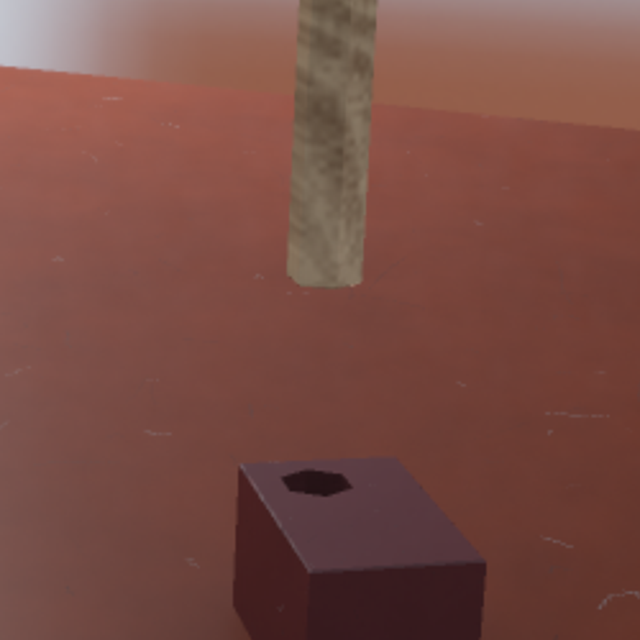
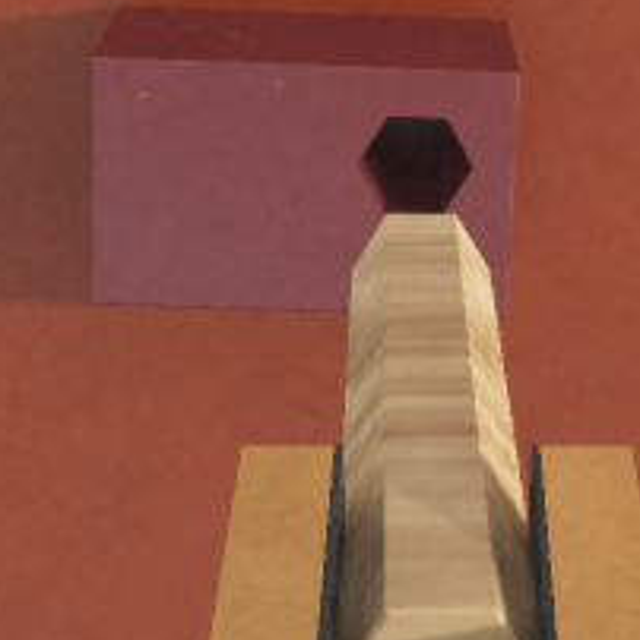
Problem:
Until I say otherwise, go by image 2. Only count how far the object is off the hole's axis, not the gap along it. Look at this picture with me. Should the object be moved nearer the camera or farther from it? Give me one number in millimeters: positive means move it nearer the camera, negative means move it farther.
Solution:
-1.0 mm
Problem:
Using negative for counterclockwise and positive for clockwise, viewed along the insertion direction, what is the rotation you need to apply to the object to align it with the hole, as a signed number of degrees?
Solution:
+3°
